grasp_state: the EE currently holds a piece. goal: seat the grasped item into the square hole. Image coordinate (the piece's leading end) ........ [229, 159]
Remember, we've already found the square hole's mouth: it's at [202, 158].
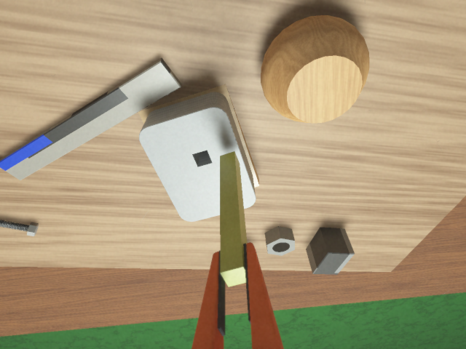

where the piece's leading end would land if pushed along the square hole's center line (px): [229, 153]
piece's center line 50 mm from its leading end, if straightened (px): [231, 217]

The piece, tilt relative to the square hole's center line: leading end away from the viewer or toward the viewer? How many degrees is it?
toward, 1°
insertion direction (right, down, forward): [-0.02, -0.56, 0.83]
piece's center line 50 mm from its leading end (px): [232, 219]

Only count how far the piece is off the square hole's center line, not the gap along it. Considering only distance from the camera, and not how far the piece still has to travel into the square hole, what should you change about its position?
Move it farther from the camera

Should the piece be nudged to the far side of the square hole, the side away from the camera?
Yes

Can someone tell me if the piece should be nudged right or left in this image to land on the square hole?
It should be nudged left.

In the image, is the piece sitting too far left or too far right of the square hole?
Right

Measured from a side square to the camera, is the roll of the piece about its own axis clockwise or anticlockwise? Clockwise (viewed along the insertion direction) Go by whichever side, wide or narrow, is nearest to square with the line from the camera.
anticlockwise
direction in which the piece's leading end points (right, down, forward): [-0.03, -0.57, 0.82]
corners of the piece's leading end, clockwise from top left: [219, 155], [234, 151], [239, 163], [225, 167]

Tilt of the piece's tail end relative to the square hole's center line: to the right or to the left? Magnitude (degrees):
right, 1°

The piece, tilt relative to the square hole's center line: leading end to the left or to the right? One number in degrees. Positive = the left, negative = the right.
1
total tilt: 1°
